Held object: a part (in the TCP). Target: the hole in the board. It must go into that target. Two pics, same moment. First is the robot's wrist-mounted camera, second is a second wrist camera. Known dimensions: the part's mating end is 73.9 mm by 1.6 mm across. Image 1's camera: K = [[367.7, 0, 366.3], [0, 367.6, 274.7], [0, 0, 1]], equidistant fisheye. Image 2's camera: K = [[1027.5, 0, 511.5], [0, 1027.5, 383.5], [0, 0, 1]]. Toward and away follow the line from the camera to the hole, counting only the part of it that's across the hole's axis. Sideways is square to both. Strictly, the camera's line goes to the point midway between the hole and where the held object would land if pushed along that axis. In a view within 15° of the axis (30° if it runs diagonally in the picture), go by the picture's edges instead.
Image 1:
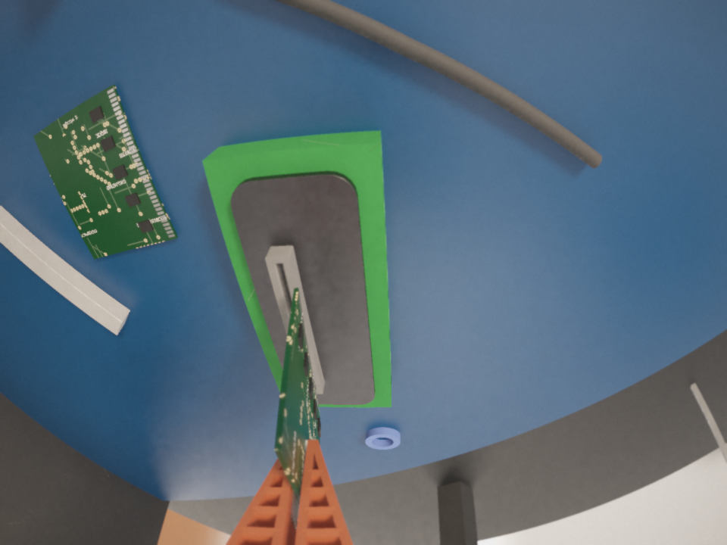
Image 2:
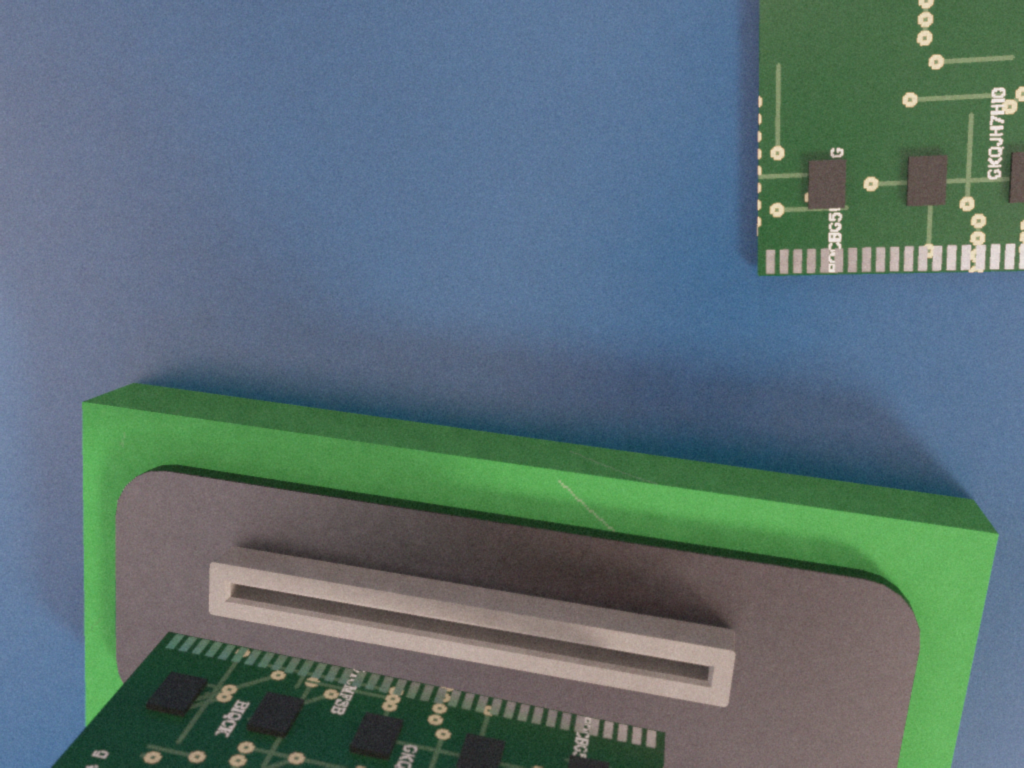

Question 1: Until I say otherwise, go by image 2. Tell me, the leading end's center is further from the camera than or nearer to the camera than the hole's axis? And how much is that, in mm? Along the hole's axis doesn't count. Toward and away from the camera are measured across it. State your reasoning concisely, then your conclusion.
Image 2: leading end at [409, 684], hole at [458, 631]
Image 1: leading end at [308, 361], hole at [298, 338]
Let g be the gap along the axis, d the offset away from image 2's camera, and s the offset to the right in image 2
s ≈ -2.2 mm
In image 2 it looks 9.8 mm out along the axis: 0.49 g + 0.87 d + 0.01 s = 9.8
In image 1 it looks 8.1 mm out along the axis: 0.75 g + 0.04 d - 0.66 s = 8.1
Solving: g = 8.5 mm, d = 6.5 mm
Answer: further, 6.5 mm

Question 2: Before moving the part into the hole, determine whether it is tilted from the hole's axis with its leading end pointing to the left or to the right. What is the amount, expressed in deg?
left, 5 degrees

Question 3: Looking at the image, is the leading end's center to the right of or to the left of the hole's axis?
left

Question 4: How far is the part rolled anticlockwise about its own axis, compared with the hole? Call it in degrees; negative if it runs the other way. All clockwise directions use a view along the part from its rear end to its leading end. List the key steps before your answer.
Across its leading end, its midline runs from [179, 637] to [653, 733]
Matched to the hole, that would run from [179, 647] to [655, 723]
So it's rolled about 3° clockwise
Answer: -3

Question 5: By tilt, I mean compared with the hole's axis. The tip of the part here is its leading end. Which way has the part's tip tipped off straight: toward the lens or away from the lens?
Toward the lens, by 5°.
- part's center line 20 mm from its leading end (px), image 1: [306, 400]
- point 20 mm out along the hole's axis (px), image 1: [289, 376]
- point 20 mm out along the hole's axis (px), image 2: [420, 698]
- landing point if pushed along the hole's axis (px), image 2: [426, 656]
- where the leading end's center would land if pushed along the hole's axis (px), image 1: [311, 345]

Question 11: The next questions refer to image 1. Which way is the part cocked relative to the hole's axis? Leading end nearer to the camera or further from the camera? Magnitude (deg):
further, 5 degrees

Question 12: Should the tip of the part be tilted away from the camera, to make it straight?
No

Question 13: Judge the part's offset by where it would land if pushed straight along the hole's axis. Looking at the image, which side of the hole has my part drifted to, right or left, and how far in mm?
Right, 6.3 mm

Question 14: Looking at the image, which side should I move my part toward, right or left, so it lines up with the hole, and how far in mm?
Left, 6.3 mm
